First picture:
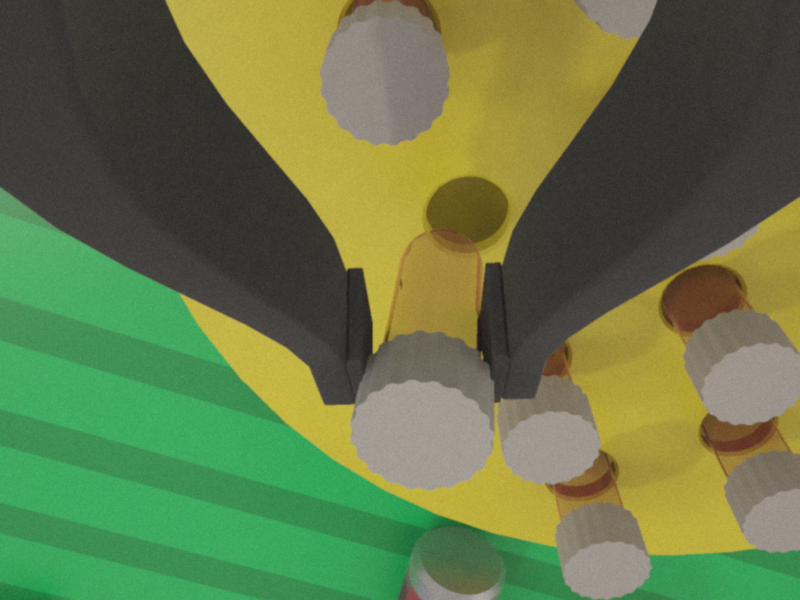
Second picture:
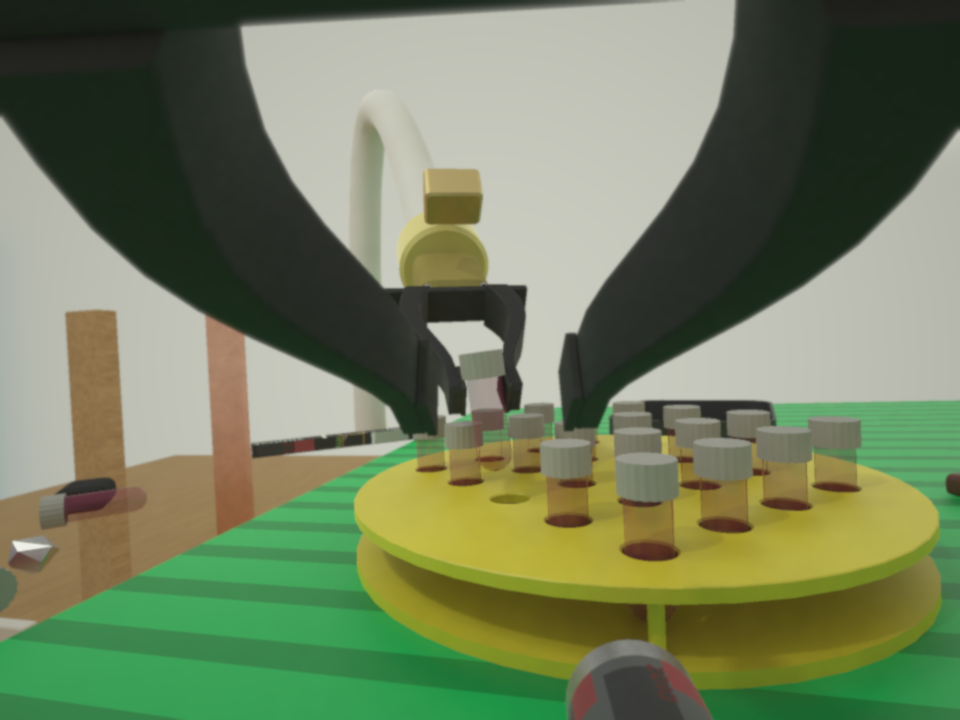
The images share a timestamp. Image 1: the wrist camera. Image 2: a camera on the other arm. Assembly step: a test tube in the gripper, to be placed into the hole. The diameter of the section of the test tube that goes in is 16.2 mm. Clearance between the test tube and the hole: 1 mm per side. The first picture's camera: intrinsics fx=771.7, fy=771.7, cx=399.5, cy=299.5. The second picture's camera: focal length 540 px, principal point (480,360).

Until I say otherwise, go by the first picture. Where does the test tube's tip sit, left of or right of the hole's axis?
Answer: left
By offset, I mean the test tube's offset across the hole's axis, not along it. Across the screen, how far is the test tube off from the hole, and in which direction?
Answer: 5.9 mm to the left
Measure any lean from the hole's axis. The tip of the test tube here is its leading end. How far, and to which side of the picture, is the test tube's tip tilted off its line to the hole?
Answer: 5.4° to the right
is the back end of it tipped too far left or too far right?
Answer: left
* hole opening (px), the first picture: (468,217)
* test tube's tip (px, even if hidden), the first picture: (443,251)
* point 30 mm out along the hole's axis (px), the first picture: (479,289)
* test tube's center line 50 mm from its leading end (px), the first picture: (424,412)
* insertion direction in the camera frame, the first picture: [0.01, -0.53, 0.85]
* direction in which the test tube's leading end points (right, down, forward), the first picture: [0.10, -0.52, 0.85]
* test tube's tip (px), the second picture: (496,470)
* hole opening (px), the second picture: (510,498)
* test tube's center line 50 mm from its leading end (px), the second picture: (481,363)
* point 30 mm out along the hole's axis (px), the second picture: (507,434)
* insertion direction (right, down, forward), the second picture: [0.05, 1.00, 0.02]
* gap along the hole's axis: 13.7 mm
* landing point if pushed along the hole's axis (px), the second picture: (498,499)
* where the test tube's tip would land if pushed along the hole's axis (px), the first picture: (440,221)
